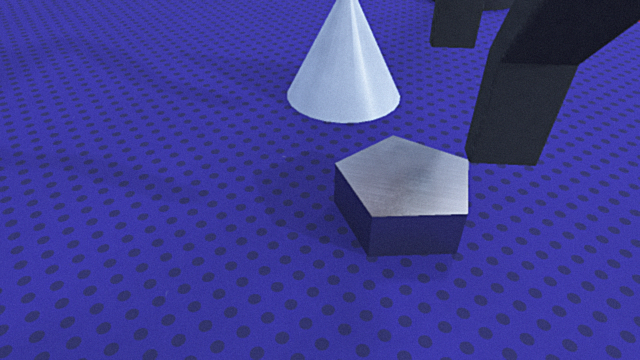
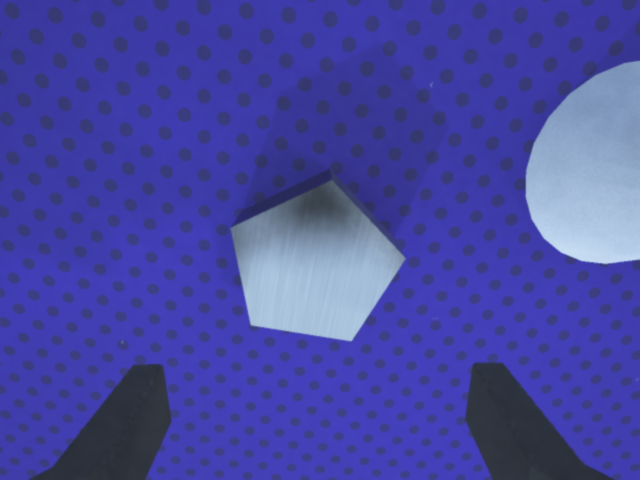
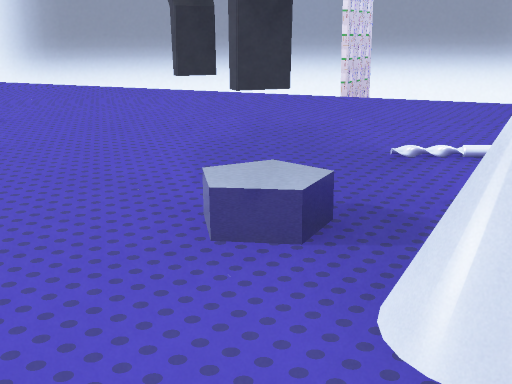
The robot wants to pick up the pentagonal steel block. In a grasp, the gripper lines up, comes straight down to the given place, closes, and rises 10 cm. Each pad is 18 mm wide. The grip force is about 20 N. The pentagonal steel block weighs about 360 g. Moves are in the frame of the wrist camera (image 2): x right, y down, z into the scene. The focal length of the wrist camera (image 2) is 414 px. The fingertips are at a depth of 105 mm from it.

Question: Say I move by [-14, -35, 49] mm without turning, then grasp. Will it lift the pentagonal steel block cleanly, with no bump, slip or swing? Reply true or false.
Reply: false

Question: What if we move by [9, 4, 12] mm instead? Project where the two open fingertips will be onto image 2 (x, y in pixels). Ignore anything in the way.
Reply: [216, 392] and [487, 391]

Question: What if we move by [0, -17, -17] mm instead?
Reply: [138, 342] and [496, 340]
